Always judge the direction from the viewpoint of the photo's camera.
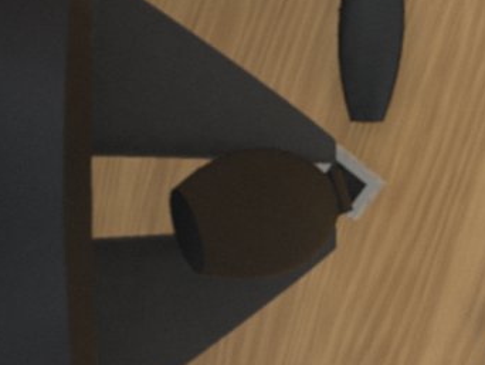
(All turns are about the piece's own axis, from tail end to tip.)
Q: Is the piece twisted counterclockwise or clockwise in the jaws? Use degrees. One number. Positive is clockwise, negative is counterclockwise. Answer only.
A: -17
